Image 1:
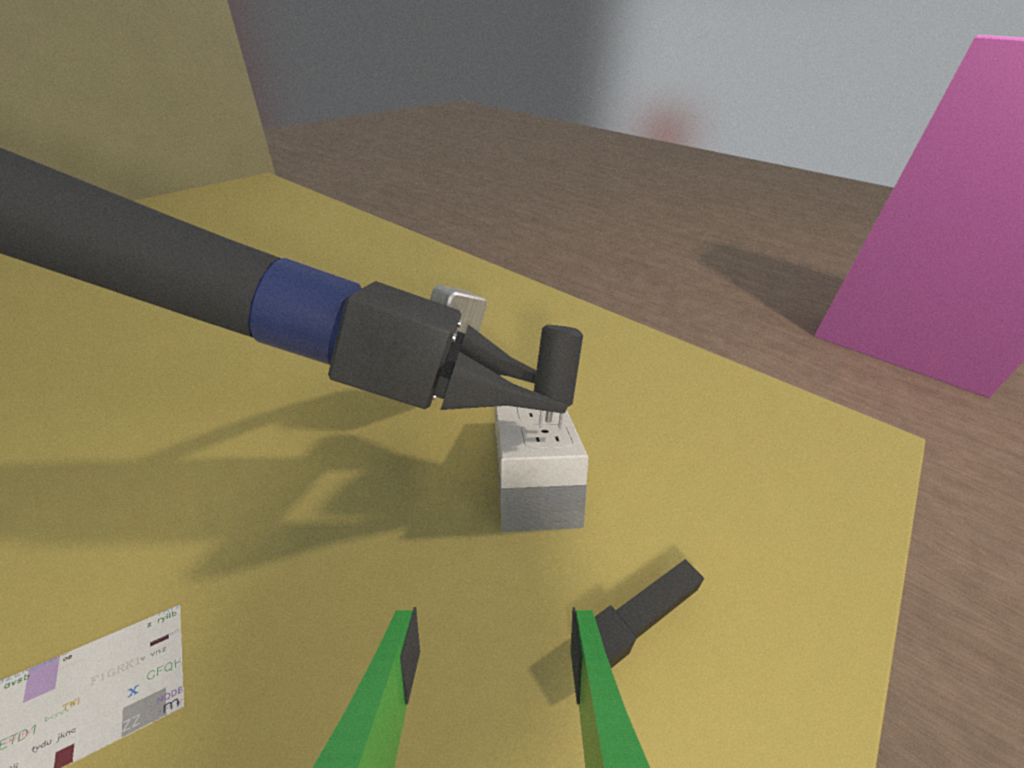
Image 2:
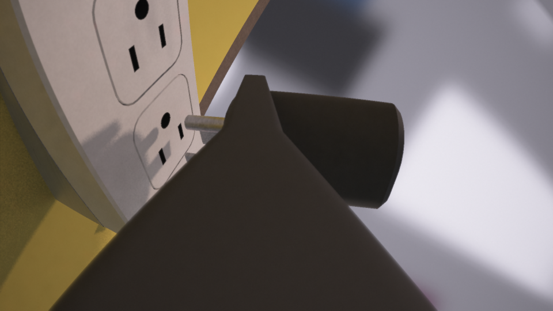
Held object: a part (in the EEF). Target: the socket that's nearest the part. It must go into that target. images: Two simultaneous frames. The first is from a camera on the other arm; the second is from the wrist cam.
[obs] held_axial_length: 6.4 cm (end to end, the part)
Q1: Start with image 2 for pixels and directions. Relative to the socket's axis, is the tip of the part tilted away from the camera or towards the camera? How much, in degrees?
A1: 1.1° away

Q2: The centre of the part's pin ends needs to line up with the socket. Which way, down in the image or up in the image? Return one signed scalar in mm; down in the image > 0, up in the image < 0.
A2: +1

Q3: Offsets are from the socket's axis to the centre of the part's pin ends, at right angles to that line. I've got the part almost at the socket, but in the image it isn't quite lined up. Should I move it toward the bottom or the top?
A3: bottom

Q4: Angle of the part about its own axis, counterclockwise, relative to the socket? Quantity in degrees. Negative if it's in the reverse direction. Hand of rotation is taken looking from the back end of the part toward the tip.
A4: -3.8

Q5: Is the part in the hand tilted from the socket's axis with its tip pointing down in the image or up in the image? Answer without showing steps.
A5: down

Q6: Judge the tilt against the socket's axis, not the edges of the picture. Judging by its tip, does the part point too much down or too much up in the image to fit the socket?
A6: down

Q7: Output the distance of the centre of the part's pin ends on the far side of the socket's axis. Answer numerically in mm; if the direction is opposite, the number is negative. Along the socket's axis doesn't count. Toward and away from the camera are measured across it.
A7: +1
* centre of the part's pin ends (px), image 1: (548, 424)
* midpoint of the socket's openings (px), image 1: (546, 435)
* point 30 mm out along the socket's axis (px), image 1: (547, 393)
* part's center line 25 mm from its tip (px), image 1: (554, 387)
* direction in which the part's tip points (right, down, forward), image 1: [-0.12, 0.97, 0.23]
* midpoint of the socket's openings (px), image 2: (169, 133)
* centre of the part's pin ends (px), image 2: (191, 136)
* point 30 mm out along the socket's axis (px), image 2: (251, 158)
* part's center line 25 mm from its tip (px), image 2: (264, 144)
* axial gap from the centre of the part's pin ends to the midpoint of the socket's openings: 8 mm
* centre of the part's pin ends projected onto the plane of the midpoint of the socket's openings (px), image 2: (171, 130)
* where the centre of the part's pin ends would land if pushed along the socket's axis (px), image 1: (548, 435)

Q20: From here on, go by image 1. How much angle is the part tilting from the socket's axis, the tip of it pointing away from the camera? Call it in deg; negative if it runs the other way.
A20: -7.9

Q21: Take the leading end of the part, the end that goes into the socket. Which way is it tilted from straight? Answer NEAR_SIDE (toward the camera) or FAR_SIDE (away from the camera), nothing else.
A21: NEAR_SIDE
